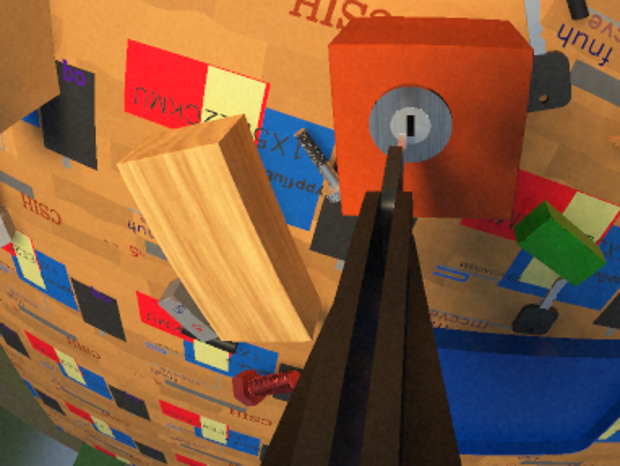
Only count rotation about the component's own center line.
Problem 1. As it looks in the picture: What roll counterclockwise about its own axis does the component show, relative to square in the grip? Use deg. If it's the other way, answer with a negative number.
0.0
